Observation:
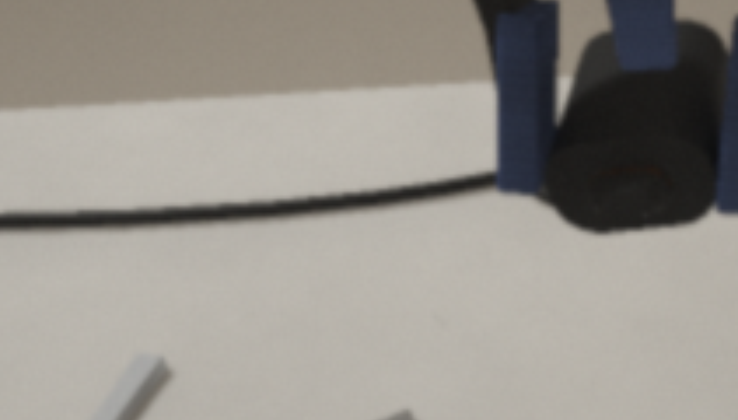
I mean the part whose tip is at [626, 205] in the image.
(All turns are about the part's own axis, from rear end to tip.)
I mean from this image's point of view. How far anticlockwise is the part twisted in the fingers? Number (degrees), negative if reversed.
15
